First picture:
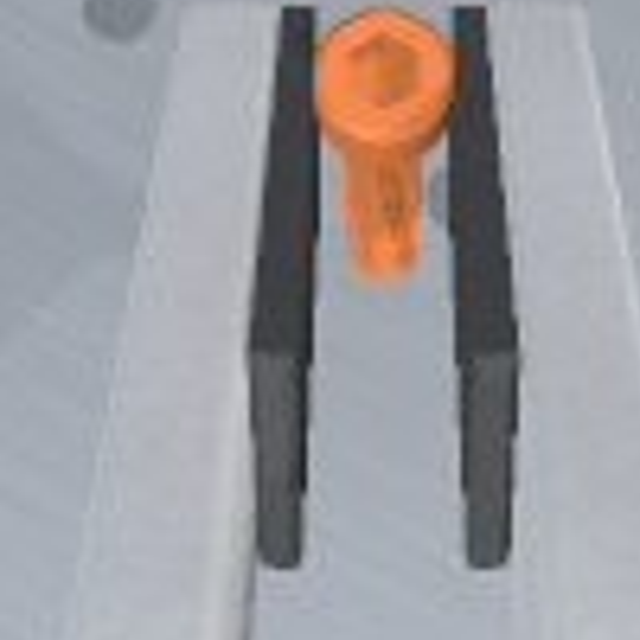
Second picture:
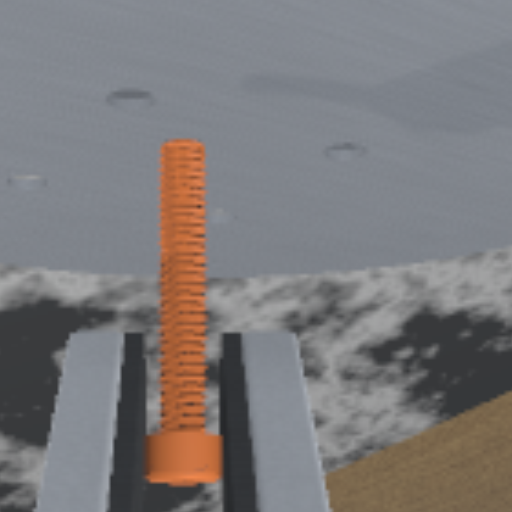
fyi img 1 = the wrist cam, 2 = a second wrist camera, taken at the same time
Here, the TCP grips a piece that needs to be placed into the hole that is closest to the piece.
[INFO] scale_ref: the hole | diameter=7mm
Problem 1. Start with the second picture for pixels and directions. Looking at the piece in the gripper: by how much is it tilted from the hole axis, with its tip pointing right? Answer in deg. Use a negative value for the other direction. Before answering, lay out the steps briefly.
Tip at (182, 146)
30 mm back along its center line: (182, 378)
If it were straight, that would be at (182, 378)
The difference has a component of 0.0 px left
At about 8.27 px/mm, that's 0.0 / 8.27 = 0.0 mm
Its rear end leans asin(0.0 / 30) = 0° that way
Answer: 0

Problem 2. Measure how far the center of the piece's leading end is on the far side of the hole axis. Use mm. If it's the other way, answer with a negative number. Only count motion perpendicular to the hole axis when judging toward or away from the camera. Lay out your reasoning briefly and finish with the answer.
The second picture: tip at (182, 146), hole at (130, 100)
The first picture: tip at (384, 250), hole at (462, 198)
Let g be the gap along the axis, d the offset away from the second picture's camera, and s the offset to the right in the second picture
s ≈ 7.0 mm
In the second picture it looks 5.9 mm out along the axis: 0.91 g + 0.42 d - 0.01 s = 5.9
In the first picture it looks -5.2 mm out along the axis: 0.3 g + 0.95 d - 0.11 s = -5.2
Solving: g = 10.2 mm, d = -7.9 mm
Answer: -7.9

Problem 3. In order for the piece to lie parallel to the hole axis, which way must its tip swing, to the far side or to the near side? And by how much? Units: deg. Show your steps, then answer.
If it were straight, the piece would be seen about 68° from end-on
It's seen about 68° from end-on
Its rear end leans 68 - 68 = 0°
Answer: 0°
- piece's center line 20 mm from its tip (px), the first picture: (384, 178)
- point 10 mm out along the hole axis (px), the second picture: (129, 167)
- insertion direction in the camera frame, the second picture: [0.00, -0.98, 0.22]
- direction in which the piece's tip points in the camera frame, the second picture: [0.00, -0.98, 0.22]
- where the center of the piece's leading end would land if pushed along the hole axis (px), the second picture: (182, 75)
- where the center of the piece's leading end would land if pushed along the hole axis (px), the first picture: (384, 280)

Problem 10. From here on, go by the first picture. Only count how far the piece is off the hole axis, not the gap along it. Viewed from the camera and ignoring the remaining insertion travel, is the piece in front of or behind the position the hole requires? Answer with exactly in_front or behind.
in_front

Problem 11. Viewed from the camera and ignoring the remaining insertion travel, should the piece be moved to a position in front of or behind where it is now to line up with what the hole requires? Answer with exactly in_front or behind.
behind
